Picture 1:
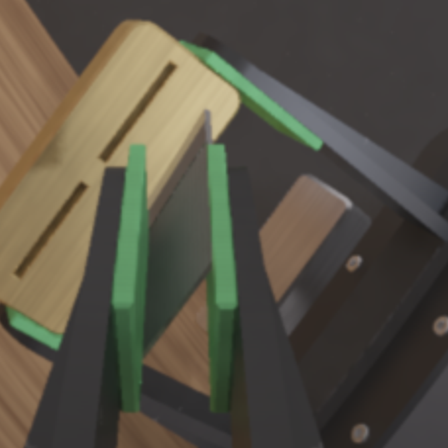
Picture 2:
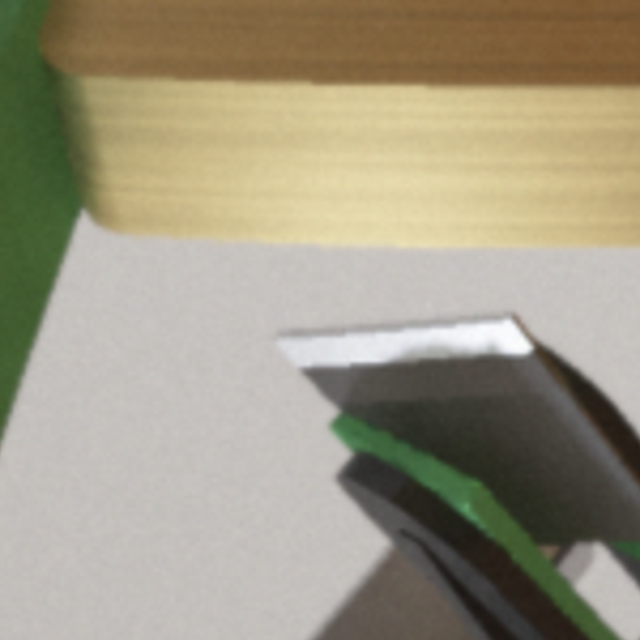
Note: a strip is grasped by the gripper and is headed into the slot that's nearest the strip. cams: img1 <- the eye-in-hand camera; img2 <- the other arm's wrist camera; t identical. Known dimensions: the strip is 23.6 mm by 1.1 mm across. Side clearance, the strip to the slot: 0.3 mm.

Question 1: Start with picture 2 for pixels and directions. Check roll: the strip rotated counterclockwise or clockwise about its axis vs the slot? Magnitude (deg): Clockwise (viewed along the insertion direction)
12° counterclockwise
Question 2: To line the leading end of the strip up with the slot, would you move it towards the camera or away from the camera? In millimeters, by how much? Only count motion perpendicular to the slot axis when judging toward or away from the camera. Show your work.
Picture 2: leading end at (388, 327), slot at (328, 77)
Picture 1: leading end at (173, 163), slot at (137, 112)
Let g be the gap along the axis, d the offset away from picture 2's camera, and s the offset to the right in picture 2
s ≈ 2.3 mm
In picture 2 it looks 21.8 mm out along the axis: 0.73 g - 0.69 d + 0.01 s = 21.8
In picture 1 it looks 10.2 mm out along the axis: 0.22 g - 0.97 d - 0.14 s = 10.2
Solving: g = 24.9 mm, d = -5.2 mm
Answer: 5.2 mm away
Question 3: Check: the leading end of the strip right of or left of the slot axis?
Right
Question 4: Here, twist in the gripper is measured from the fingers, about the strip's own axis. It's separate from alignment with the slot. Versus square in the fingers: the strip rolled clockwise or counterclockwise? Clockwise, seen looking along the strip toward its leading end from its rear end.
Clockwise
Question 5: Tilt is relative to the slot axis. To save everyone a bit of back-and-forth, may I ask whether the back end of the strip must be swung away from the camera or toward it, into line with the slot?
Away
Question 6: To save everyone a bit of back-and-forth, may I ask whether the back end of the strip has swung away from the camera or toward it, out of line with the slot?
Toward
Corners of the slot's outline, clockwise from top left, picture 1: (170, 61), (176, 66), (105, 163), (98, 158)
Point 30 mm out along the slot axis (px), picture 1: (169, 137)
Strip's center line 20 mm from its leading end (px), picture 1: (172, 236)
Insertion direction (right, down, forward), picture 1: [-0.23, -0.08, 0.97]
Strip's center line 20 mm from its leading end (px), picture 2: (492, 452)
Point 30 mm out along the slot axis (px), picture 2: (360, 318)
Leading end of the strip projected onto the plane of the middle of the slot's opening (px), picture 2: (365, 121)
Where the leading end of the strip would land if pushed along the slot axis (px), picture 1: (146, 138)
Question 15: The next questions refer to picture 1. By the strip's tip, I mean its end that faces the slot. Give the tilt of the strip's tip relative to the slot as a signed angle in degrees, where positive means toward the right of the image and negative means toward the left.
+13°
